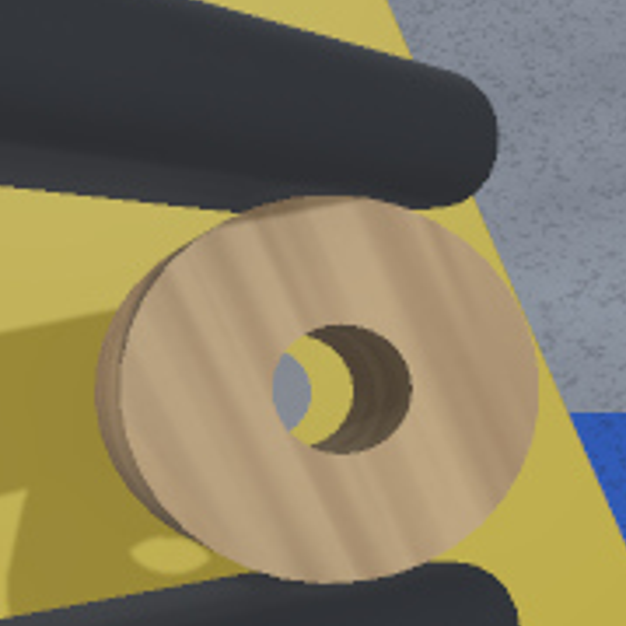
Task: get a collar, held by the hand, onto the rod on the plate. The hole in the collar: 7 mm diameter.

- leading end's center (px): [291, 391]
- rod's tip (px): [260, 392]
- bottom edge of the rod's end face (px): [260, 439]
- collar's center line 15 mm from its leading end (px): [341, 389]
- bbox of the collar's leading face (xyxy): [94, 221, 467, 560]
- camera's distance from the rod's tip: 12.3 cm
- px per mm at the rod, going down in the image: 15.3
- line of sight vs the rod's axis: 8.5°
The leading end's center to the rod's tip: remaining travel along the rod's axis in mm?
Unclear when looking along the axis: probably 2 to 16 mm. A side view would settle it.
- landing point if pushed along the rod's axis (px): [266, 392]
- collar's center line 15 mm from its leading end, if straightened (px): [341, 389]
